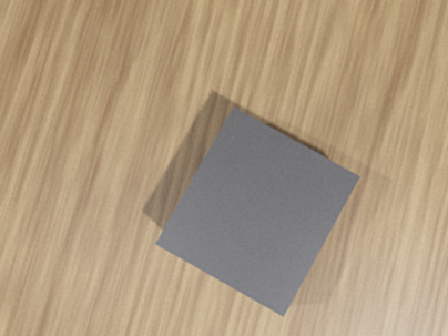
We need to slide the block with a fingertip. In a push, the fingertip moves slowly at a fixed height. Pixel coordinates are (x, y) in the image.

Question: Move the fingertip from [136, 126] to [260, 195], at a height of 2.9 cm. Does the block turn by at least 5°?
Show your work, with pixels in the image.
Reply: In the image, it goes mostly right.
The center of mass is at [261, 213].
The push's line passes above the center of mass.
Pushing right, above the center of mass, turns it clockwise.
Answer: Yes
